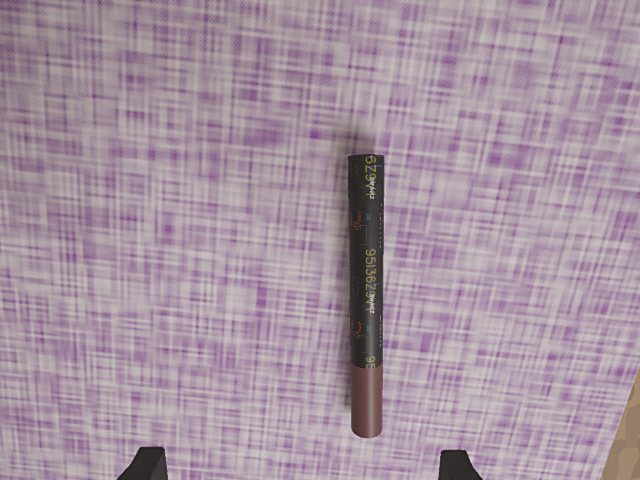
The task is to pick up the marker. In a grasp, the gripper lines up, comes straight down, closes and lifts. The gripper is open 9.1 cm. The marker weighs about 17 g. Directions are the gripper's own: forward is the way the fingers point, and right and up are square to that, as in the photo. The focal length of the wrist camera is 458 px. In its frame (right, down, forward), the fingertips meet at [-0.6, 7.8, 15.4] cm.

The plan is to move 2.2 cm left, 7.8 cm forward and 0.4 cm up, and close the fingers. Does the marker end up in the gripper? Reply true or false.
false

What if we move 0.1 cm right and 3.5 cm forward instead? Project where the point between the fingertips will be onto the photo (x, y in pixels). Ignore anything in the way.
[309, 405]

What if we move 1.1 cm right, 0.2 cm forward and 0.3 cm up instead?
[336, 460]

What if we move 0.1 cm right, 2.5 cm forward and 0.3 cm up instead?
[308, 415]

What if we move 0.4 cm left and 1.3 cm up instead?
[290, 437]

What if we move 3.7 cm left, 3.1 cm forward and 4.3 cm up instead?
[207, 312]
